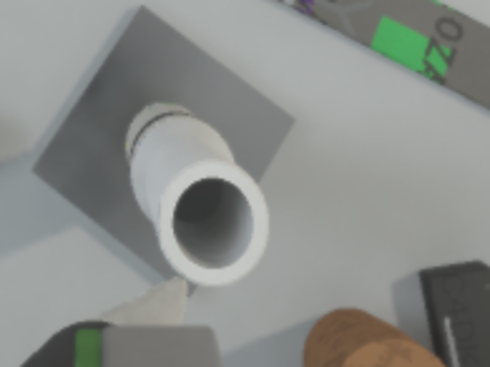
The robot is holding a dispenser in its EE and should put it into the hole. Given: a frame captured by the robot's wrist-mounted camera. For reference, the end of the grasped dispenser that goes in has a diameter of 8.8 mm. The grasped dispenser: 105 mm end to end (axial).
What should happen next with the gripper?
Tilt the dispenser's tail end 11 degrees right, pivoting on its leading end. Shift the dispenser 6 mm right and 1 mm up in the image. Then guide it straight in.
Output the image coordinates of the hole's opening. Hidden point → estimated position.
(213, 222)
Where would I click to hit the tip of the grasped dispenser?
(178, 287)
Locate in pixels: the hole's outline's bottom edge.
(214, 269)
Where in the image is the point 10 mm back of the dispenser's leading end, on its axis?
(162, 310)
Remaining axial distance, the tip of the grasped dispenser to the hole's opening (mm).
Unclear when looking along the axis: roughly 18 to 33 mm. A look from the side would help.
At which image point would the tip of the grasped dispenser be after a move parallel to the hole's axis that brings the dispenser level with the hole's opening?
(163, 237)
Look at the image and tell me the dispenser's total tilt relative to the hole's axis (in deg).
11 degrees
